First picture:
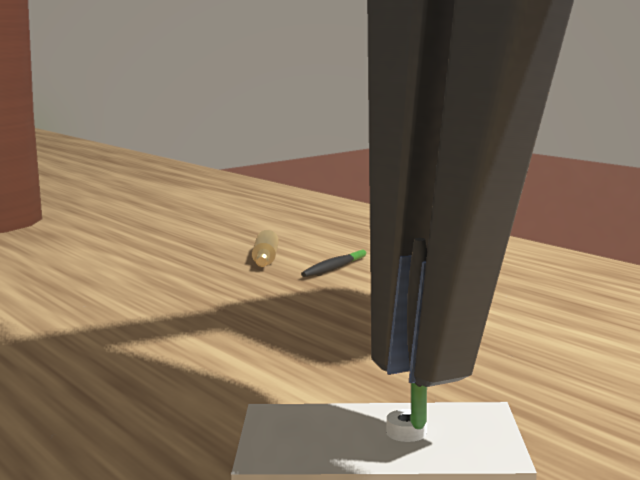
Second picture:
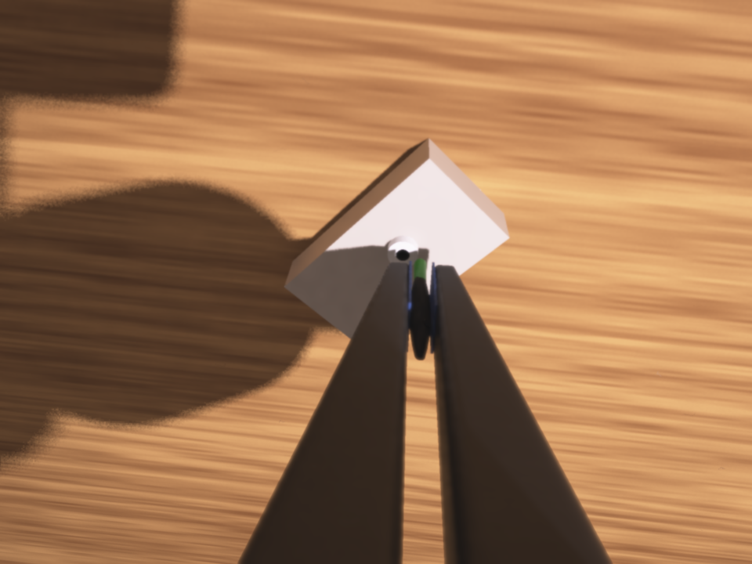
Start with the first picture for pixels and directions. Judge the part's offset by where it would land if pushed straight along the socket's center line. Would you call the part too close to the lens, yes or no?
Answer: Yes

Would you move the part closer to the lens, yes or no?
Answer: No

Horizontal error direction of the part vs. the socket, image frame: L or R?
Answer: R

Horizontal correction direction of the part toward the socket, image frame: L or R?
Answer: L

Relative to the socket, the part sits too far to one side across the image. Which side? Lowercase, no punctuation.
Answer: right
